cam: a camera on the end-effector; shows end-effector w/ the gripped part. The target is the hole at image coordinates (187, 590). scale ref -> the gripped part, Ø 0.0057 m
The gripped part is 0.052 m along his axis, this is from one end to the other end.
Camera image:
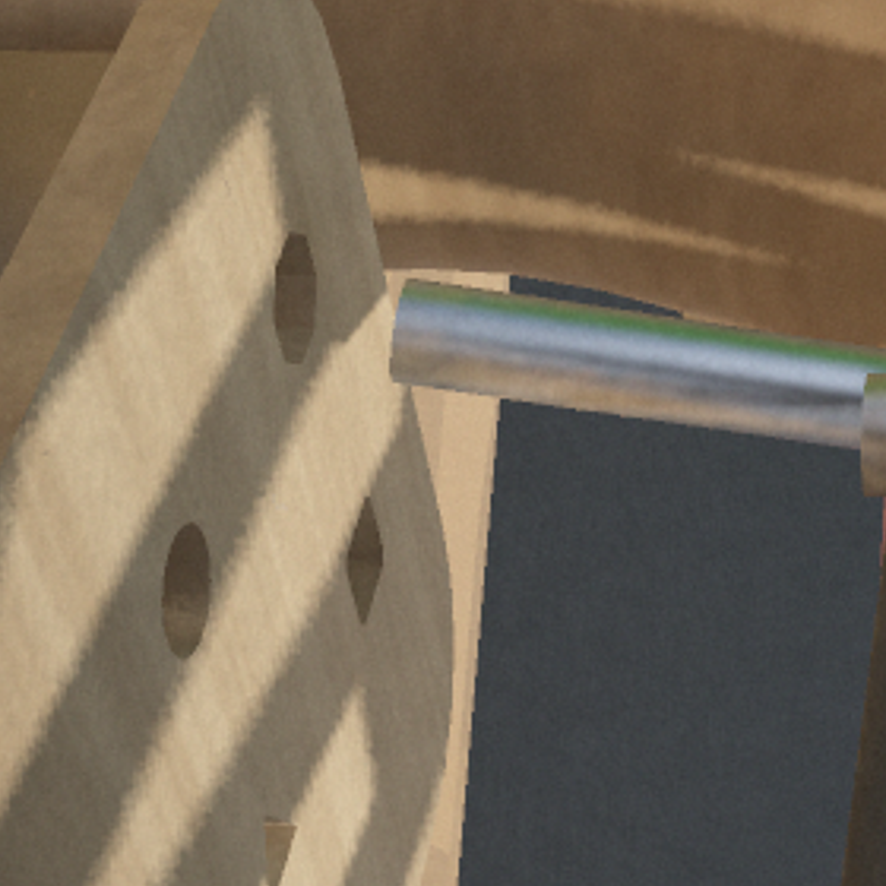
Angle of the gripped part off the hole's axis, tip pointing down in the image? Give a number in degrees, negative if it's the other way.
-7

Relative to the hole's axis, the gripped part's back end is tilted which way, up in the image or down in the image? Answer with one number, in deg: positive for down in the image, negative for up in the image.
7

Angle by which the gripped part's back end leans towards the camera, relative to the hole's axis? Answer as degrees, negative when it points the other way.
-8

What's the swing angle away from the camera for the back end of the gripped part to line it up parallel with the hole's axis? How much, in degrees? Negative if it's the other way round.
-8

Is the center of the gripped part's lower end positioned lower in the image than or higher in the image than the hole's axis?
Higher

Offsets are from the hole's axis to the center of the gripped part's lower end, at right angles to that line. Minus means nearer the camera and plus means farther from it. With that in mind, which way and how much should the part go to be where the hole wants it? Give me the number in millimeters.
-19 mm

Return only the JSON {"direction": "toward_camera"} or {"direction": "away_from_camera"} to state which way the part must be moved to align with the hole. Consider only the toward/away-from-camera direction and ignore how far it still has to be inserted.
{"direction": "toward_camera"}

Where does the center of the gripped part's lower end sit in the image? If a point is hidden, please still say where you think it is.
(400,330)

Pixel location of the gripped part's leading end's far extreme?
(408,331)

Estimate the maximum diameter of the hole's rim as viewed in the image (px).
137

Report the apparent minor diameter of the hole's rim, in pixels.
48

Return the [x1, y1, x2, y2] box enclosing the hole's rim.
[162, 523, 211, 659]

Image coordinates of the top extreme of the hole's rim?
(189,522)

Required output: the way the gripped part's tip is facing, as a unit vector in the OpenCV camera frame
[-0.98, -0.15, -0.12]

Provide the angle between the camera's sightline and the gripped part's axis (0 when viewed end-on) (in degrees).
82

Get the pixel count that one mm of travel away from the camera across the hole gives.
7.9

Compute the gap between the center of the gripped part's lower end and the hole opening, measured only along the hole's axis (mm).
4

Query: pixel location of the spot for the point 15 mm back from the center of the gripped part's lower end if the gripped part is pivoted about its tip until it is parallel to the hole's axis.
(678,335)

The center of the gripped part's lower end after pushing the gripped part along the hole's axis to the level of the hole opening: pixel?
(324,328)

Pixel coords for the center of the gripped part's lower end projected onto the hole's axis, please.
(277,592)
